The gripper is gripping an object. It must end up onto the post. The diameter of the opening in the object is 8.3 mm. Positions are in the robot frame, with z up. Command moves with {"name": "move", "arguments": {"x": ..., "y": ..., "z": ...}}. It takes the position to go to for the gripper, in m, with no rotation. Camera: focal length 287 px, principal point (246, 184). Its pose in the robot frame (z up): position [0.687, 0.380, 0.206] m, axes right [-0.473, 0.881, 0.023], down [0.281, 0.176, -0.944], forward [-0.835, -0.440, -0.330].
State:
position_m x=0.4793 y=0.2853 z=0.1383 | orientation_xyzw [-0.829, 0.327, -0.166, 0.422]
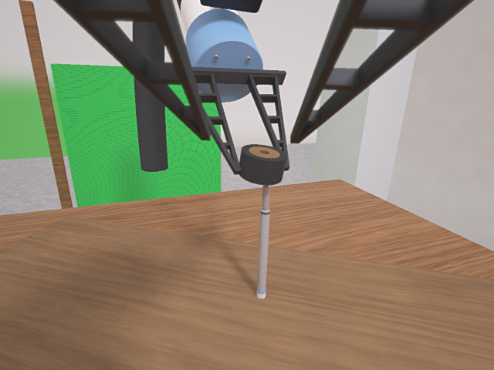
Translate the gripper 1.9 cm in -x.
{"name": "move", "arguments": {"x": 0.4603, "y": 0.2853, "z": 0.1383}}
